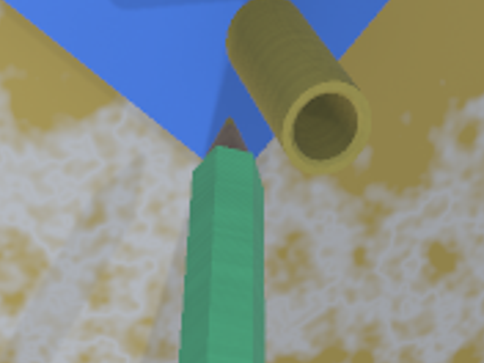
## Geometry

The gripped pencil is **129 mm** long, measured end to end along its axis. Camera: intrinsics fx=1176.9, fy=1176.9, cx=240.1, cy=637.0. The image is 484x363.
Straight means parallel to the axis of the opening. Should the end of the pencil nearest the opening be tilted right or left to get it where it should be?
left
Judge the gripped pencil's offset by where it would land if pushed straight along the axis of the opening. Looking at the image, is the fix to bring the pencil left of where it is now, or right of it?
The fix is to bring it right.
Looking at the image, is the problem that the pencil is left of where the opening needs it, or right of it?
It's left of it.
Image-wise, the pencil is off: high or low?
High
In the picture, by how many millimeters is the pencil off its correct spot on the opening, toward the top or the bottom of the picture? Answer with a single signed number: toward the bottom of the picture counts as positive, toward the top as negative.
-4.5 mm
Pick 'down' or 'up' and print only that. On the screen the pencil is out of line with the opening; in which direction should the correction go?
down
